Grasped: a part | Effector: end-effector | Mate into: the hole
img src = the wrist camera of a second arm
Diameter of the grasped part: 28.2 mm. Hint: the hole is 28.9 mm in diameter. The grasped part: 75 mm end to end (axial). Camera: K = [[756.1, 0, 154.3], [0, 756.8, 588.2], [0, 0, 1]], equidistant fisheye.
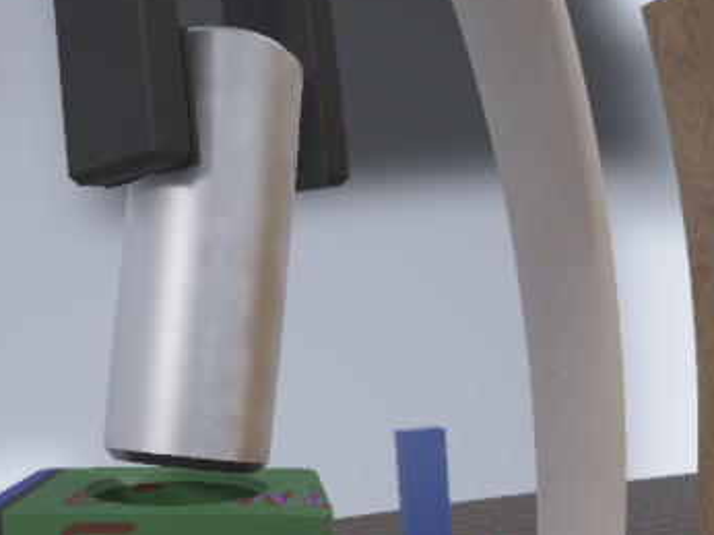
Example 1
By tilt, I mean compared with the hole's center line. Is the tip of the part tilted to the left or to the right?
The tip is tilted to the left.
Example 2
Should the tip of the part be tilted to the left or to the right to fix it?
The tip should be tilted to the right.
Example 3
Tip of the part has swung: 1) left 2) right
1
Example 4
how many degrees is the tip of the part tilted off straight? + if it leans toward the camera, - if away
+6°
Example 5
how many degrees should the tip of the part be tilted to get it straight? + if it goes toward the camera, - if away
-6°
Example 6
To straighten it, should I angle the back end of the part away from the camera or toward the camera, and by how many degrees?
Toward the camera, 6 degrees
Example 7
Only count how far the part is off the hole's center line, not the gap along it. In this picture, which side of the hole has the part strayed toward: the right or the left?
It has strayed toward the right.
